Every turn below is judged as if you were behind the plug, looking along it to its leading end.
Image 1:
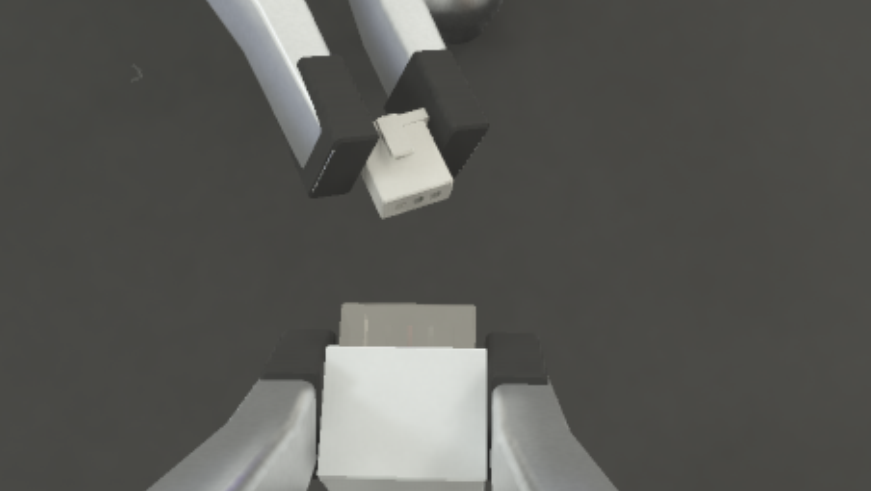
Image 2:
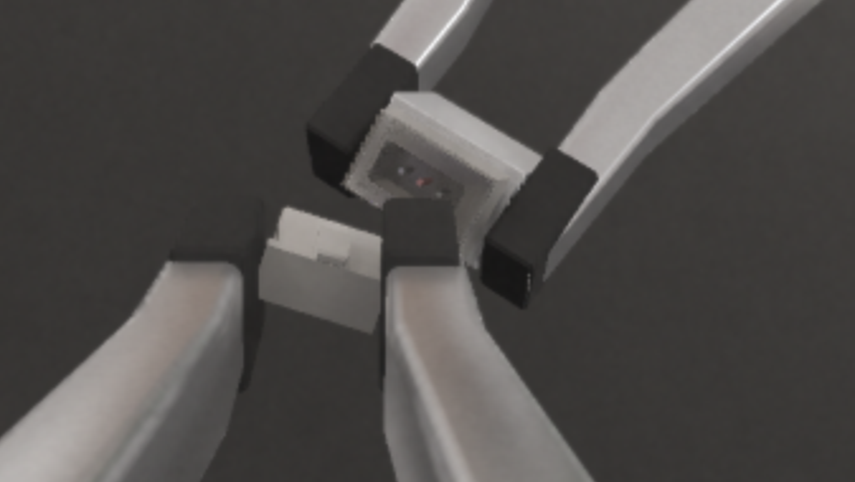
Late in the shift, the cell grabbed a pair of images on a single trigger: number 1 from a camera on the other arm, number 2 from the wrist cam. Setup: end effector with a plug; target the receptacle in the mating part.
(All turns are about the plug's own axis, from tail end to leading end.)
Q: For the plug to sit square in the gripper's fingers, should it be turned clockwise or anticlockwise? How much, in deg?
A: Anticlockwise, 18°
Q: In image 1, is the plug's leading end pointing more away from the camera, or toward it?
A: Toward
